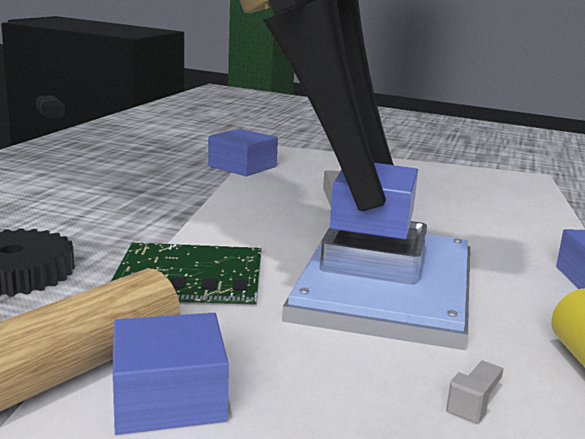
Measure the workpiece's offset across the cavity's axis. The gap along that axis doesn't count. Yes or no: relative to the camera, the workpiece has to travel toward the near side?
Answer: No

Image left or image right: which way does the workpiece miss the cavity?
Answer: Image left

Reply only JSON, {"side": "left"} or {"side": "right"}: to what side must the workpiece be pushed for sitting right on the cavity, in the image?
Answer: {"side": "right"}

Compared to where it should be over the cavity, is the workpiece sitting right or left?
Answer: left

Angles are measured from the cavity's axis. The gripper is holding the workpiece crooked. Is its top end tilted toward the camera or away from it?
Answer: toward

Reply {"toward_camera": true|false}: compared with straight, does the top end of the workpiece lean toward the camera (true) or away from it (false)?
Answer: {"toward_camera": true}

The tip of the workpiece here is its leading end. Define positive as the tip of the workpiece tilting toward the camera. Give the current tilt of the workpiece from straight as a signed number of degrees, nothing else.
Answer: -3
